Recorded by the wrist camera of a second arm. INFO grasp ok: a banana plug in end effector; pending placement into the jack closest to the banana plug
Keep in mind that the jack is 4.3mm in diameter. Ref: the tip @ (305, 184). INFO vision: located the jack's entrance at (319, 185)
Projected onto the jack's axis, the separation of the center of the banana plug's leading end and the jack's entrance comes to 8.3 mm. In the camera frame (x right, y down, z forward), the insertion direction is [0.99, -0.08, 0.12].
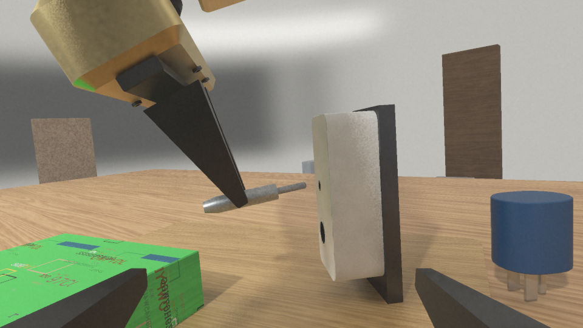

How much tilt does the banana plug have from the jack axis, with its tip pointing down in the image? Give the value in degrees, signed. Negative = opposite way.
-7

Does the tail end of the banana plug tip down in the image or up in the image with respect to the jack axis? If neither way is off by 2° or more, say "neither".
Down

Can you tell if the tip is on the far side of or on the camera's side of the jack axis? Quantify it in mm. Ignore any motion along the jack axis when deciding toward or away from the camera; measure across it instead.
Can't tell exactly from this view: somewhere between 5 mm to the camera's side and 8 mm to the far side. A closer look or another angle would help.

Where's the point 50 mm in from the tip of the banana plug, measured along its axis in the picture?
(221, 203)

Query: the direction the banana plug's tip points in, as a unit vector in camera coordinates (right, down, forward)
[0.95, -0.20, 0.24]

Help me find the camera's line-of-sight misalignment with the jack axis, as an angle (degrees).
79°

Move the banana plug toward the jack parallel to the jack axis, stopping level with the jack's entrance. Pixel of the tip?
(319, 183)

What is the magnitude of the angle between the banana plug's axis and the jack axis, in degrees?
10°
